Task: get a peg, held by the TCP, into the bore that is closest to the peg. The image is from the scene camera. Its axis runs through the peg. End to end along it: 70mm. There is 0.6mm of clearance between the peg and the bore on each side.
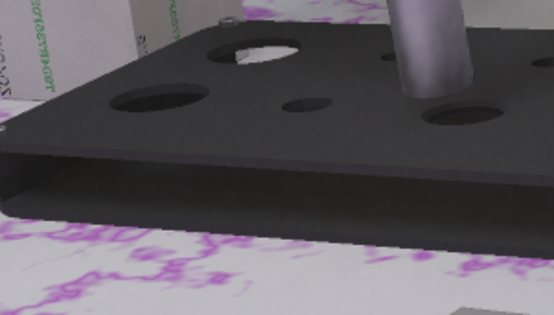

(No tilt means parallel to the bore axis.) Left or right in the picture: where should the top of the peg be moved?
Right
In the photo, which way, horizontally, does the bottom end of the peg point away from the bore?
Right
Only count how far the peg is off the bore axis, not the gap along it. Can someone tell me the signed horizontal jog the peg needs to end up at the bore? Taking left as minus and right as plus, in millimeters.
+5.5 mm
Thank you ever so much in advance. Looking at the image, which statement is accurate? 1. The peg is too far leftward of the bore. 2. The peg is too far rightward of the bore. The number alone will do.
1
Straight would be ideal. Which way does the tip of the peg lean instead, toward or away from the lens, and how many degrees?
Away from the lens, 4°
